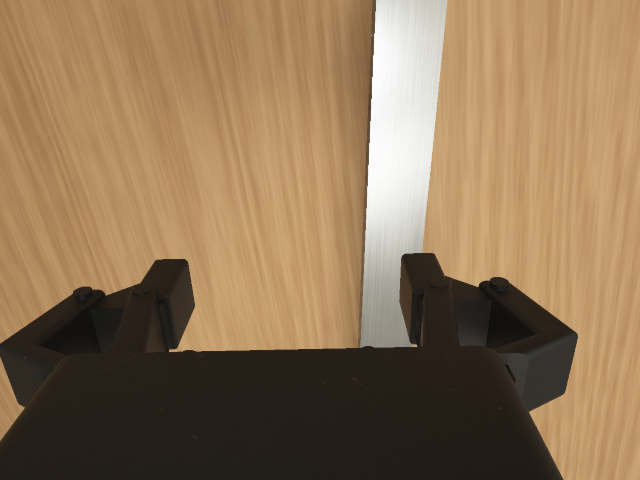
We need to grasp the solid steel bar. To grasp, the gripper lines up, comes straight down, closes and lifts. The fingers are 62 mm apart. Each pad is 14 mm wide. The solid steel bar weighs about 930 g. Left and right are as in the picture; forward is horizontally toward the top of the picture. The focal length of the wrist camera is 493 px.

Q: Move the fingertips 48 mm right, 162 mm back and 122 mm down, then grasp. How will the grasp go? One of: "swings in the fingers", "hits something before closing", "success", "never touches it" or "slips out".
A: never touches it

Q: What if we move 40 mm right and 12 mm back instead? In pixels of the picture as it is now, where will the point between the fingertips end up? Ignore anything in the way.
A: (427, 314)

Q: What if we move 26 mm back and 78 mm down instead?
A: (305, 245)

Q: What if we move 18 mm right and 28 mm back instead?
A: (351, 355)

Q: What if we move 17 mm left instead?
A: (238, 281)

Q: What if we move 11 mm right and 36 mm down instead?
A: (330, 231)

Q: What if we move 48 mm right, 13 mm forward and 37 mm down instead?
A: (434, 196)

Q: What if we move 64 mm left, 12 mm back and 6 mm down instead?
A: (99, 304)

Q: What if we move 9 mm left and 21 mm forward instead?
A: (260, 215)
